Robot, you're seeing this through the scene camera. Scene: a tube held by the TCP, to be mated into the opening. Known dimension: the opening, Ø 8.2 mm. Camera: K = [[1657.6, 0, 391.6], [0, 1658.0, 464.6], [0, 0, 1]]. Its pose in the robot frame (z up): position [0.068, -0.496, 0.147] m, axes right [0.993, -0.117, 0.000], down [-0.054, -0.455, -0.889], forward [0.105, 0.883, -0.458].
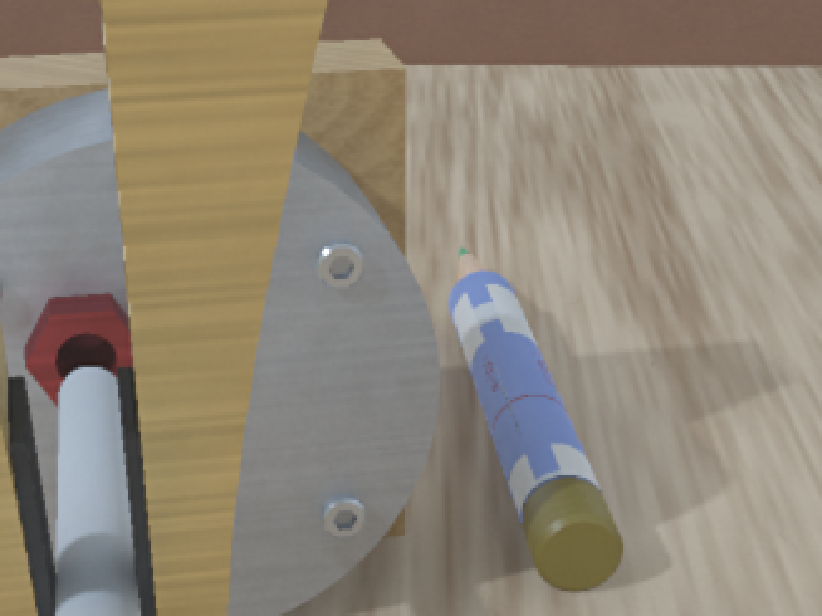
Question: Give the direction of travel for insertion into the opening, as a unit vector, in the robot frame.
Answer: [-0.09, 1.00, 0.00]
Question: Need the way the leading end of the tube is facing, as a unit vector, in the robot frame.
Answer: [-0.06, 0.99, -0.09]
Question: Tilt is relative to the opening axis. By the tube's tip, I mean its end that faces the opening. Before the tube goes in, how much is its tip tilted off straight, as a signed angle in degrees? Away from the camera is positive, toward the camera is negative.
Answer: +5°
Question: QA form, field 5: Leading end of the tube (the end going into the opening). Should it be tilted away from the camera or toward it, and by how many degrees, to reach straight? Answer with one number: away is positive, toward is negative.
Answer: -5°
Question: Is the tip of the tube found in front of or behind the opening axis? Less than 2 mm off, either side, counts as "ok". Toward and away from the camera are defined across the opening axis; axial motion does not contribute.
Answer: ok
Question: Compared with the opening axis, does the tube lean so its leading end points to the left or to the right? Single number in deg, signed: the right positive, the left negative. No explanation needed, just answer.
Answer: 2
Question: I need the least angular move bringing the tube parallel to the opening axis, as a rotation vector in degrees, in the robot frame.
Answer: [5, 0, 2]
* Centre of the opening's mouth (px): (86, 361)
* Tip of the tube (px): (91, 395)
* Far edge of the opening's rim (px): (90, 389)
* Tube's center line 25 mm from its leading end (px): (93, 469)
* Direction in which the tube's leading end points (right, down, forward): [-0.18, -0.37, 0.91]
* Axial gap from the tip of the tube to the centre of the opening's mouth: 11 mm
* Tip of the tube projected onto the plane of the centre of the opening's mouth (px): (86, 361)
